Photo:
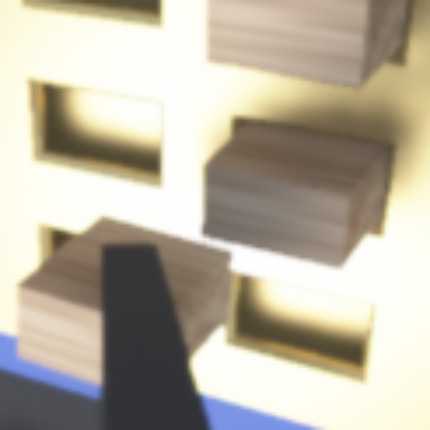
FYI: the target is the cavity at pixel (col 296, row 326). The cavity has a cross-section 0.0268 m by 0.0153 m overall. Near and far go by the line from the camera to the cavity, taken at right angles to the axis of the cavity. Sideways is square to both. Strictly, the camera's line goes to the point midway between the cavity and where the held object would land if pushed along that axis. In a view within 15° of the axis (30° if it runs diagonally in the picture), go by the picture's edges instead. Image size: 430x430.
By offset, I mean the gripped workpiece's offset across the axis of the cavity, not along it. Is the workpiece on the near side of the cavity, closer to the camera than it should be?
Yes

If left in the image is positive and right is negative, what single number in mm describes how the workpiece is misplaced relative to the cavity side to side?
+25.4 mm

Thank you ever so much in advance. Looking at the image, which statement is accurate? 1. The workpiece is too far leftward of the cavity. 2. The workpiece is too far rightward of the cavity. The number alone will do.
1
